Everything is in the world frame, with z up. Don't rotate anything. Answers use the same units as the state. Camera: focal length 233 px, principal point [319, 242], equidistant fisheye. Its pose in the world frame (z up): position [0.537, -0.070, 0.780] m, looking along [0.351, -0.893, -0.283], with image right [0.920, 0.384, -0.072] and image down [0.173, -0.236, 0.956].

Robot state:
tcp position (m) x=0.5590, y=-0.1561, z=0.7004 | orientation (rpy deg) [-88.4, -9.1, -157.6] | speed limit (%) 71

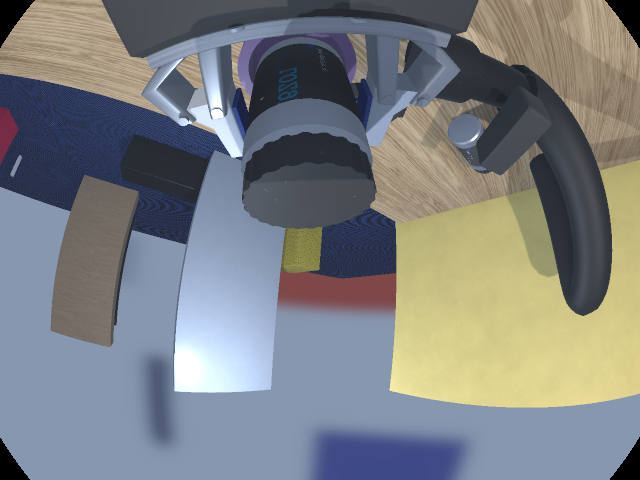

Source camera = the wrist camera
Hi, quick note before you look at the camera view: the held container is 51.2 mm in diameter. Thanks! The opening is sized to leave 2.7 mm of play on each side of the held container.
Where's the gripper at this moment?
x=0.5590, y=-0.1561, z=0.7004
